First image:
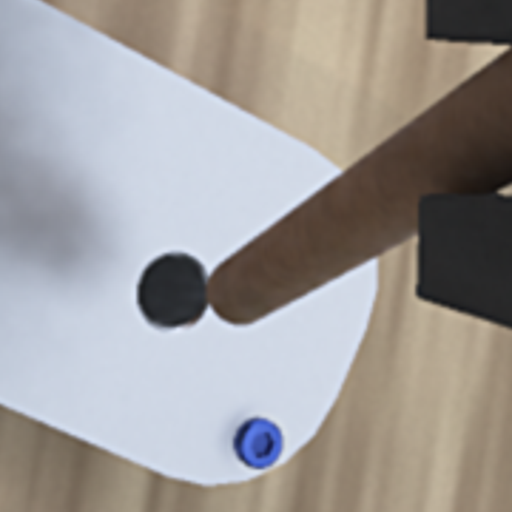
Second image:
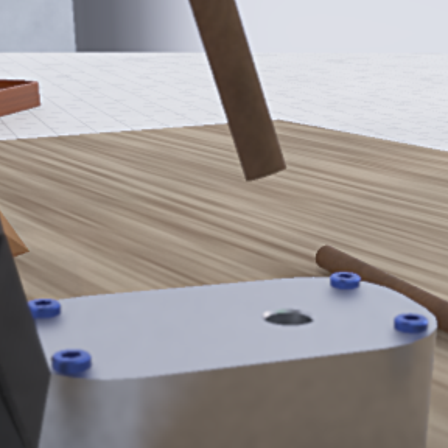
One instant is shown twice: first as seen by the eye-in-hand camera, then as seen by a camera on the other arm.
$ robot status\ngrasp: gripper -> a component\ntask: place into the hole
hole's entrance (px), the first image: [174, 292]
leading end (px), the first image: [239, 291]
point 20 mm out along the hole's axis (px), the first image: [279, 327]
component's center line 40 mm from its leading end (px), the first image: [439, 164]
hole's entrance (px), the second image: [288, 317]
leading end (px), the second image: [266, 174]
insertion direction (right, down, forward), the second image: [-0.02, 0.90, 0.43]
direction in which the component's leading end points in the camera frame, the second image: [0.30, 0.88, 0.36]
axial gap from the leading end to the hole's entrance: 17 mm
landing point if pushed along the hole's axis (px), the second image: [265, 316]
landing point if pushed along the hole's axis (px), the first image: [153, 265]
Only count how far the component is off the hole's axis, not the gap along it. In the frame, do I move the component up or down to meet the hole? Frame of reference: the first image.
down
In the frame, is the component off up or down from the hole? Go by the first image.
up
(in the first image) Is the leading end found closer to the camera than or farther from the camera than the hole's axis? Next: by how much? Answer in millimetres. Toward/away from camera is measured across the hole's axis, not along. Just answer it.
closer, 2 mm
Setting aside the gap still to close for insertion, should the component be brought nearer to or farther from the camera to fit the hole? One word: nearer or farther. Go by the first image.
farther
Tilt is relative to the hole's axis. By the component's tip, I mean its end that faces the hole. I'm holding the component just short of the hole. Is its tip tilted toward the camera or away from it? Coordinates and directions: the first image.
Away from the camera.
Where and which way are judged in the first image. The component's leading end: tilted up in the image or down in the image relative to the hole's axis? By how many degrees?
down, 12.1°
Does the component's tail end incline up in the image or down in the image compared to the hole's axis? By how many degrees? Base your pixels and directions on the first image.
up, 12.1°
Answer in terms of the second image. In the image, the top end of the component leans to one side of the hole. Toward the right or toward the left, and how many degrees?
Toward the left, 18.6°
